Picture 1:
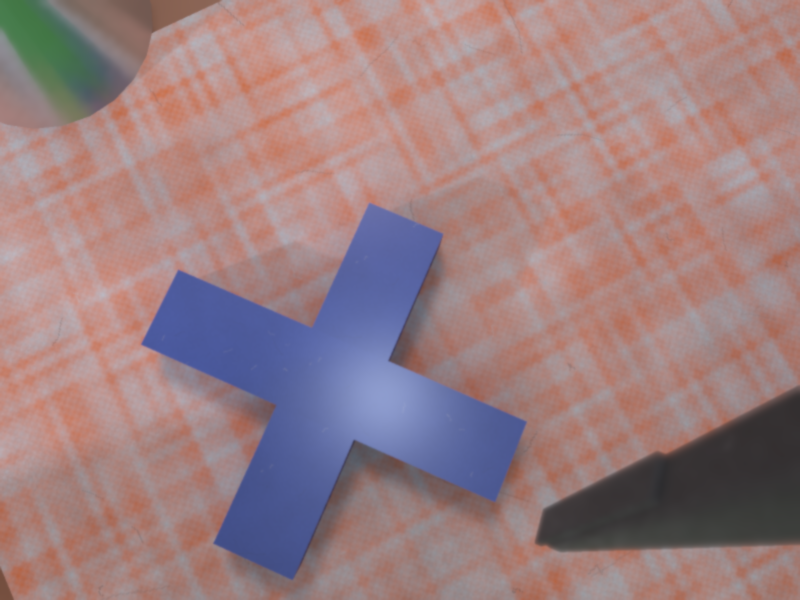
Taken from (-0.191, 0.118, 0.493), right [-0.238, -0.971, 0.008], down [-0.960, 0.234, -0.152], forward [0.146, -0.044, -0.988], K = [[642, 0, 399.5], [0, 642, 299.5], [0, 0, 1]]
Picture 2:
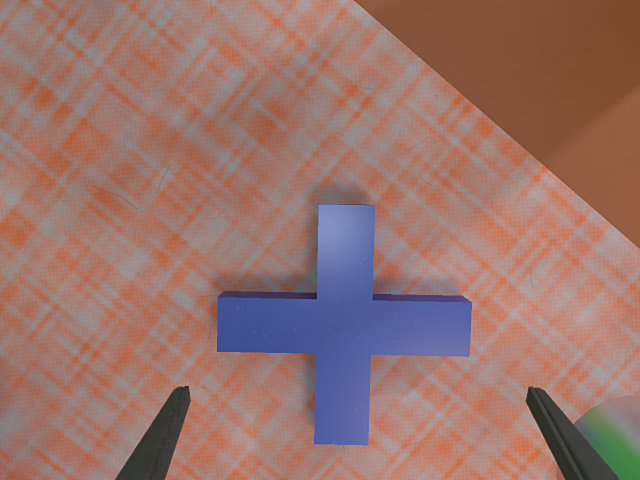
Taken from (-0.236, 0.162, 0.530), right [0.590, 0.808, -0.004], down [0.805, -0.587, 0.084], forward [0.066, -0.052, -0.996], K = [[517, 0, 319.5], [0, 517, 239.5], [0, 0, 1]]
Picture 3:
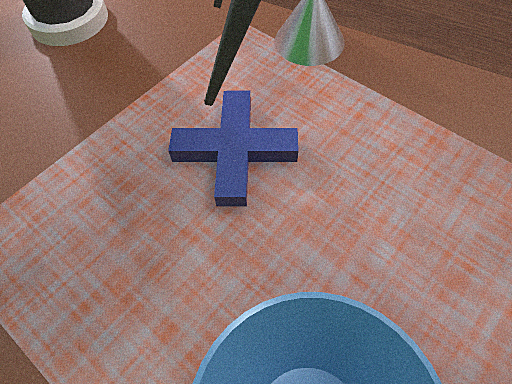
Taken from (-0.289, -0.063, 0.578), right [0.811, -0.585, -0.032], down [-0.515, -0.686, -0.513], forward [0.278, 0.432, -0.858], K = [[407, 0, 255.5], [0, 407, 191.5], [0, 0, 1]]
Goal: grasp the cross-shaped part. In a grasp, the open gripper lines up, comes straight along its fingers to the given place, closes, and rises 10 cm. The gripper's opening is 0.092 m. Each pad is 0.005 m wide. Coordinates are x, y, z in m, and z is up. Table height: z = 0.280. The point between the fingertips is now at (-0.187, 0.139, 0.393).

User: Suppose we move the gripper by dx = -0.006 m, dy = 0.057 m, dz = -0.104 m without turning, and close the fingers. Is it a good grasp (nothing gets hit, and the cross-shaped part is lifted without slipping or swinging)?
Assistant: No.

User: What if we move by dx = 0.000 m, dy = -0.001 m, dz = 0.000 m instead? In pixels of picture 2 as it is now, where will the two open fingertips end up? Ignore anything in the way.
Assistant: (188, 394) and (524, 395)
